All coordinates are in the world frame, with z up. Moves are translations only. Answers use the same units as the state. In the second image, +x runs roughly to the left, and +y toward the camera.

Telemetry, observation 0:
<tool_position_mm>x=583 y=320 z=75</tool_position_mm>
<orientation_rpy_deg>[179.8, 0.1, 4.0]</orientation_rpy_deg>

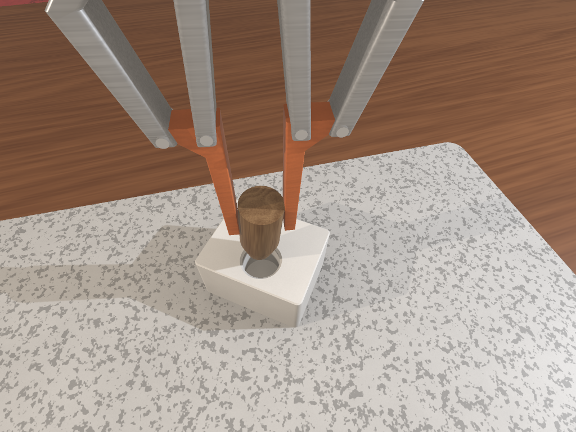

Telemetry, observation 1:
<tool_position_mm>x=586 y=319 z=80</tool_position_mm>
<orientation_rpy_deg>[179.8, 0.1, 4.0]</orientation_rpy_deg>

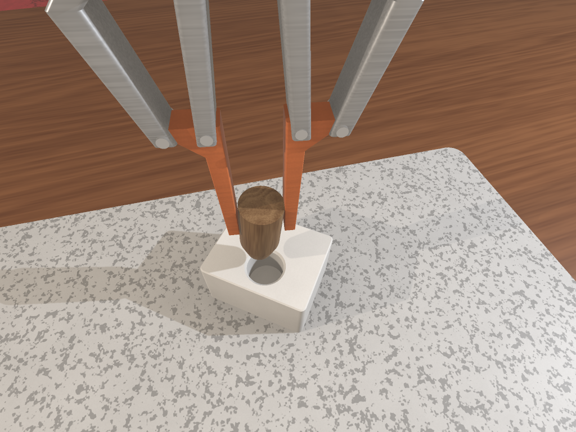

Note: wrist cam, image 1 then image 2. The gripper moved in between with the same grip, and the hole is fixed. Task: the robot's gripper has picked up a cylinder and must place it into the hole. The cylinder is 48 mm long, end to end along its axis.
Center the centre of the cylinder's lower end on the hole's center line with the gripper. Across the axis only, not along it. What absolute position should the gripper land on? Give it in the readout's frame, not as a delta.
x=583 y=326 z=80
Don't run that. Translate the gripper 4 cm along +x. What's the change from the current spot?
x=40 y=0 z=0
